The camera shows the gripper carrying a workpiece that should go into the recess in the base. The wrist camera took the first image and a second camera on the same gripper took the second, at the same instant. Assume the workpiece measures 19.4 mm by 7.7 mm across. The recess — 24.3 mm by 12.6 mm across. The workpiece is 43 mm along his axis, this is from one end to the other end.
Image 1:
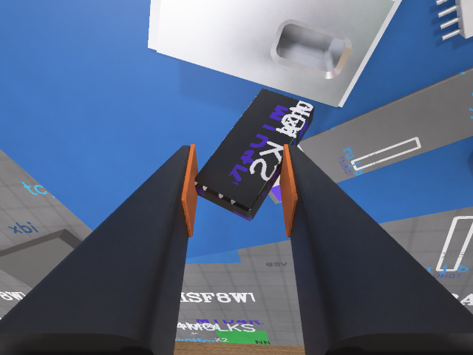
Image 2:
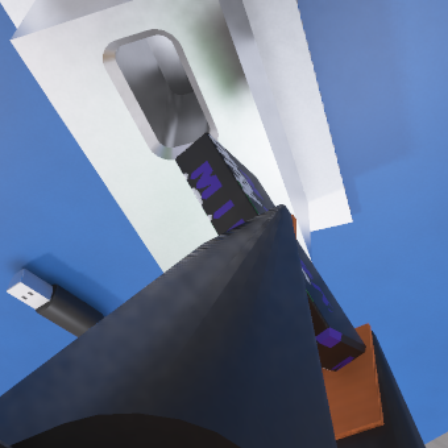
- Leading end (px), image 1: (288, 103)
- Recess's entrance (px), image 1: (310, 50)
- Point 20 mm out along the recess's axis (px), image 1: (313, 73)
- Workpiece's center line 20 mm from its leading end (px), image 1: (260, 144)
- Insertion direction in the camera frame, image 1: [0.12, -0.67, 0.74]
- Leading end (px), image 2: (217, 166)
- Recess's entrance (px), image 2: (164, 100)
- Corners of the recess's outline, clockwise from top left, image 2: (107, 54), (166, 35), (213, 141), (162, 155)
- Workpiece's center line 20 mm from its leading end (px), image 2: (265, 246)
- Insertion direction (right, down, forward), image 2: [-0.03, -0.77, 0.63]
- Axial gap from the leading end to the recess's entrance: 22.1 mm
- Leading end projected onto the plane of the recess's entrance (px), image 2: (223, 104)
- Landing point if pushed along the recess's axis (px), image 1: (288, 75)
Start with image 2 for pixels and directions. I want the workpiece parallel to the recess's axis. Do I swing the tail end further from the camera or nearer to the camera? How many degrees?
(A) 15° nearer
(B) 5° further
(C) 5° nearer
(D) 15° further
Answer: C
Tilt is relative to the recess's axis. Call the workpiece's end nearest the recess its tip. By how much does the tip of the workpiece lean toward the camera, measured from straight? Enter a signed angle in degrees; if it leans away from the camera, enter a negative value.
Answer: 5°
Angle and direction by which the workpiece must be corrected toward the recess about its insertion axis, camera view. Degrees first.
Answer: 15° clockwise
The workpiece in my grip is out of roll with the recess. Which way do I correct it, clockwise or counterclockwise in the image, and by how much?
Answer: Clockwise, by 15°.
